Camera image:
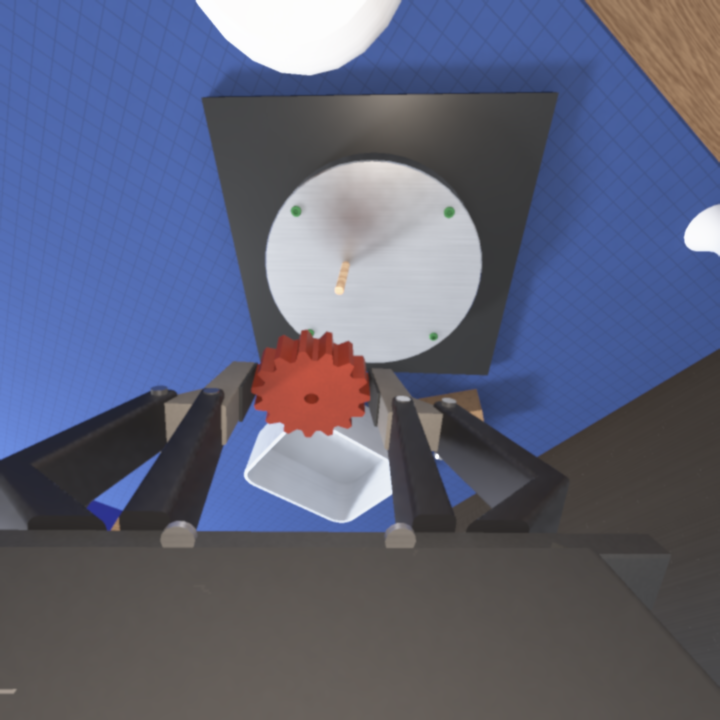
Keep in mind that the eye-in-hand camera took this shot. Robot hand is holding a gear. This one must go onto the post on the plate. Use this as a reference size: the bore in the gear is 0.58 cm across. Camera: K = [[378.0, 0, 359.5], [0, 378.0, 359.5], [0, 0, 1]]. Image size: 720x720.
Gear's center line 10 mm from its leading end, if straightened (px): [309, 390]
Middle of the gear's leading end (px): [313, 375]

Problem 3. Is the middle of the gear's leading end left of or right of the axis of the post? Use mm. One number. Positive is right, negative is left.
-2.0

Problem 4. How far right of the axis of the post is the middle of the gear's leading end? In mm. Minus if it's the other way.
-2.0
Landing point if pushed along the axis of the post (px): [333, 300]
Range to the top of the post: 21.4 cm
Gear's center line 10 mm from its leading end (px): [312, 391]
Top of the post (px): [339, 290]
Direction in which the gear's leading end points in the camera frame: [-0.05, -0.62, 0.78]

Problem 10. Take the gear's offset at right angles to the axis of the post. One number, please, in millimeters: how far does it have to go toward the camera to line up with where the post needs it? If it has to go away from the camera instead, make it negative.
+6.7 mm

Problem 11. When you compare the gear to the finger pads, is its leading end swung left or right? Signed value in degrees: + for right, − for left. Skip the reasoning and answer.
0.0
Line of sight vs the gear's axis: 40.7°

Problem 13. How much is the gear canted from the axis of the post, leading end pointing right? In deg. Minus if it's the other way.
-6.8

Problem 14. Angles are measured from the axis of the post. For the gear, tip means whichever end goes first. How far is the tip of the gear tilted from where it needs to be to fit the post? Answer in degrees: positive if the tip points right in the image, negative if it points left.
-6.8°
